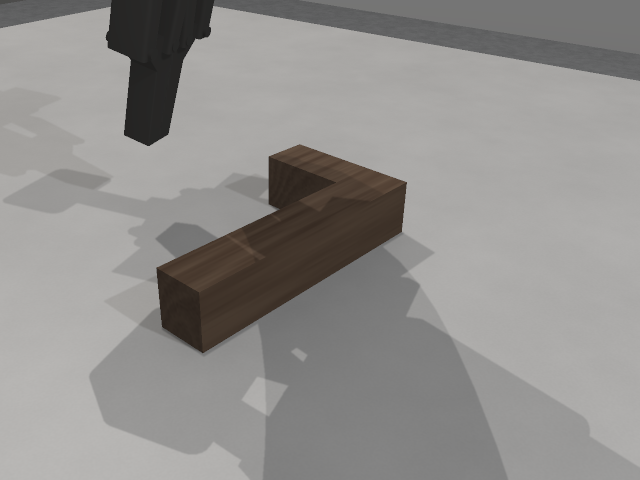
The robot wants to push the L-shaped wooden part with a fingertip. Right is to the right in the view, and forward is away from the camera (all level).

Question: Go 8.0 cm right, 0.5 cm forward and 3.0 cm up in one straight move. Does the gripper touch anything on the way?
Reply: No.
